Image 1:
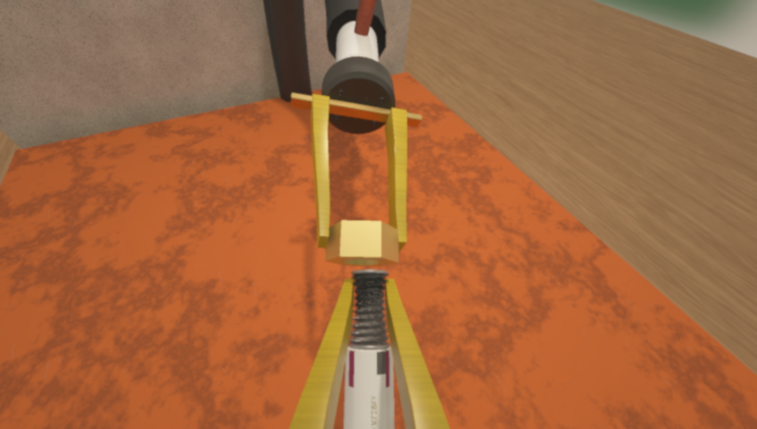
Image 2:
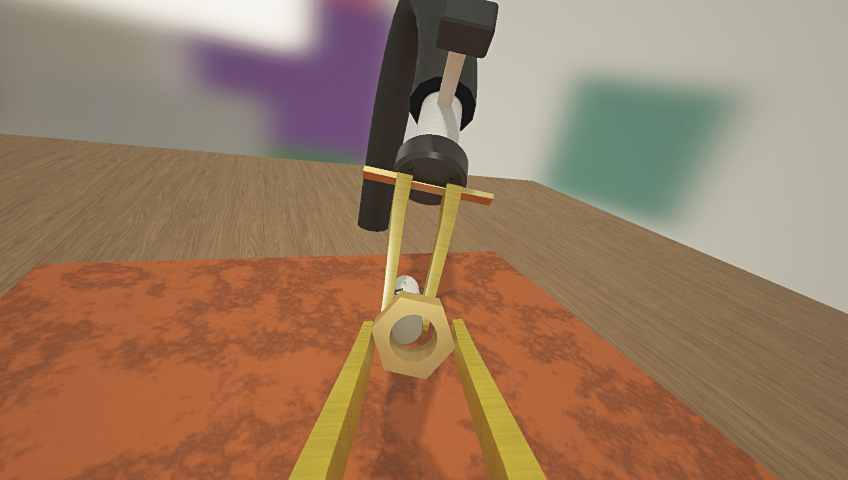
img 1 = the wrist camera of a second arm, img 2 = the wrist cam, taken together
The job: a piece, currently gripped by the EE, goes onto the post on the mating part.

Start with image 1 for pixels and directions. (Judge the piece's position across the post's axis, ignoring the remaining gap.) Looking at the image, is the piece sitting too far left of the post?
Yes
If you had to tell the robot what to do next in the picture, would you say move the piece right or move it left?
I'd say move it right.
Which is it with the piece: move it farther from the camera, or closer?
Move it farther from the camera, 2.2 mm.
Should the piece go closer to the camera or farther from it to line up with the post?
Farther
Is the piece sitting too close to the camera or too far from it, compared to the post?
Too close
